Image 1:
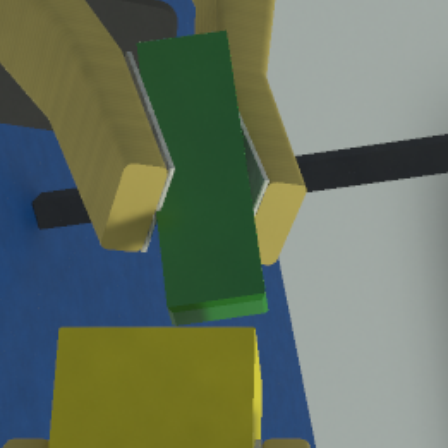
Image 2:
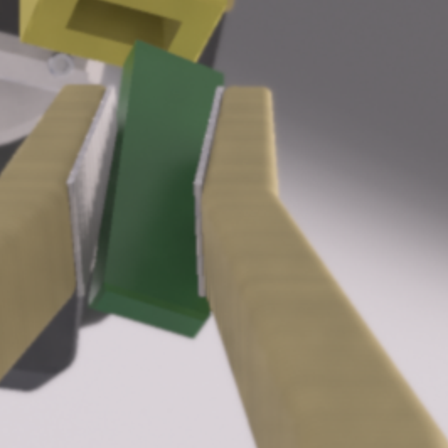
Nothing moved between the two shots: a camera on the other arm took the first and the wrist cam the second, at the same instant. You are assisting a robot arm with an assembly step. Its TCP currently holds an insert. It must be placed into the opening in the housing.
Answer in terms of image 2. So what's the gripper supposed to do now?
Tilt the insert's back end 7° right and 4° farther from the camera, pivoting on its tip. Shift the insert 5.4 mm left and 2.1 mm closer to the camera. Then guide it straight in.
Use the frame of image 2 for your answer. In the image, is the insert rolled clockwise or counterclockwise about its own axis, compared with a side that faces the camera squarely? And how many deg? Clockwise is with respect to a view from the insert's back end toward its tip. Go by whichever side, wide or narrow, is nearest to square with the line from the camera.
19° clockwise
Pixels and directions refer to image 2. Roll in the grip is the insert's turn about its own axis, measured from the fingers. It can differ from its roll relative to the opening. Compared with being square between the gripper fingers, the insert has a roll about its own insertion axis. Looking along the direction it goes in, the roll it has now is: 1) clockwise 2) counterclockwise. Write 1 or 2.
1
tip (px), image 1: (218, 313)
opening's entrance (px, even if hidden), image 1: (165, 354)
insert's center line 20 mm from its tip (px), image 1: (199, 166)
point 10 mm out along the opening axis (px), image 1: (169, 276)
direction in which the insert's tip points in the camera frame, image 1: [0.15, 0.92, -0.37]
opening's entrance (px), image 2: (124, 25)
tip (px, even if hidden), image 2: (174, 65)
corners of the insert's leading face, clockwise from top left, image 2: (139, 41), (218, 72), (208, 89), (129, 59)
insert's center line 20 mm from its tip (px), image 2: (162, 183)
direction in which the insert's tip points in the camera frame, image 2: [-0.05, -0.68, 0.73]
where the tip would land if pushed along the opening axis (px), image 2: (171, 35)
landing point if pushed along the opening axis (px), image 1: (217, 356)
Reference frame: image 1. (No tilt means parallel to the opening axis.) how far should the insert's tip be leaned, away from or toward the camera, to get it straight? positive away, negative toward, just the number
+2°
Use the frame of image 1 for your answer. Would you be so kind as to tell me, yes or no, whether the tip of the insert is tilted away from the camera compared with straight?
No
